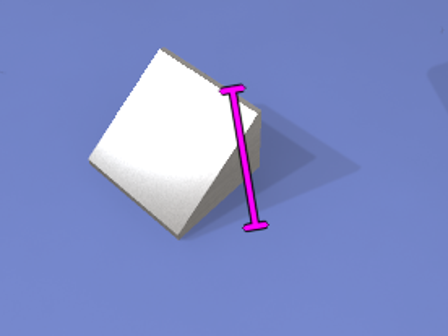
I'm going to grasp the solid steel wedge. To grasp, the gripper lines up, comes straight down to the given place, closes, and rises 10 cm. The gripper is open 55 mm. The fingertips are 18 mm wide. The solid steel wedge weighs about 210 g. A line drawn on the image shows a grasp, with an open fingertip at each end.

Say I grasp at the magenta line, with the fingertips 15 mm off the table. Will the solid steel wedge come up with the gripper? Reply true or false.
false
